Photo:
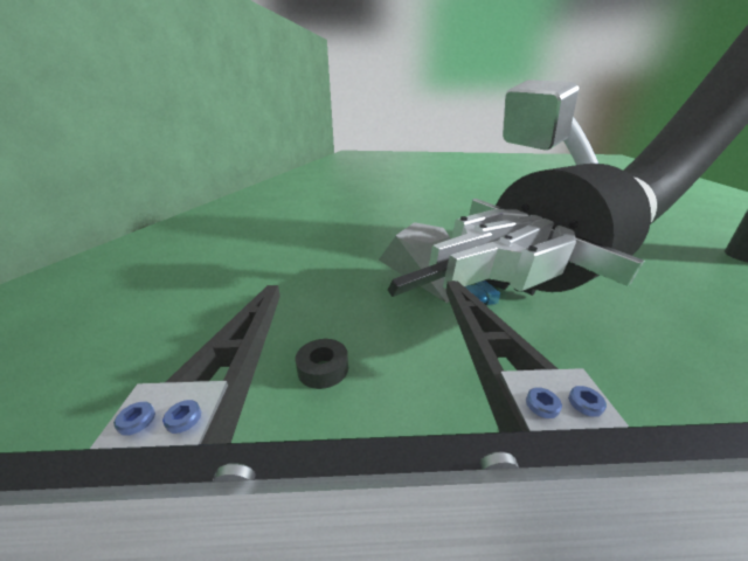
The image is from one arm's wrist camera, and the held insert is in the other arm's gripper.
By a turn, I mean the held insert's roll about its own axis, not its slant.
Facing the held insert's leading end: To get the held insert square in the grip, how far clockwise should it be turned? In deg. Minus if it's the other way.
-22

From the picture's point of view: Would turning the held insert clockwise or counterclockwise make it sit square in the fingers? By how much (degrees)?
counterclockwise, 22°

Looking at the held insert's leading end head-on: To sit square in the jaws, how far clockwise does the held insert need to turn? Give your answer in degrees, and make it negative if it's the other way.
-22
